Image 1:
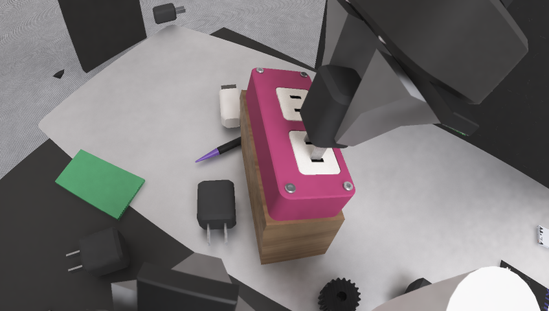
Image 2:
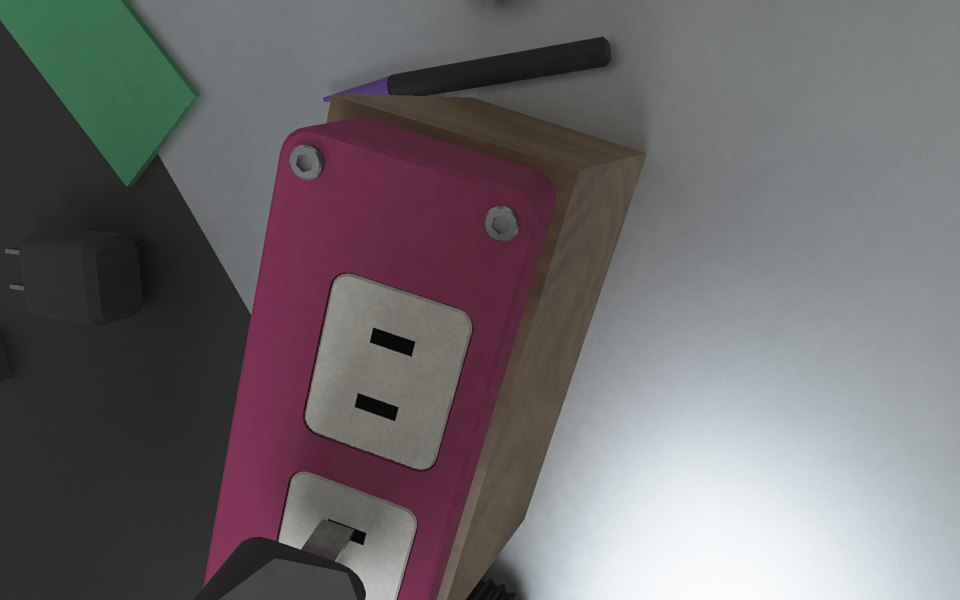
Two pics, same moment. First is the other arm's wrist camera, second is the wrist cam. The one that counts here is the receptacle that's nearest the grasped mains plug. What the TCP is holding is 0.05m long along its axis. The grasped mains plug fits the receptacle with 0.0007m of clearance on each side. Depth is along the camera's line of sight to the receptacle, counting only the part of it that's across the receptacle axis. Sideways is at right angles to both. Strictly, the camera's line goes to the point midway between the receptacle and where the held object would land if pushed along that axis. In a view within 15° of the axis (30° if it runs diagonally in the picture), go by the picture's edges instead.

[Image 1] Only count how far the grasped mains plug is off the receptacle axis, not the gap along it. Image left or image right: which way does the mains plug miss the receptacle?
Image left
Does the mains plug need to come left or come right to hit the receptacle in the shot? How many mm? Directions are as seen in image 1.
Right, 2 mm
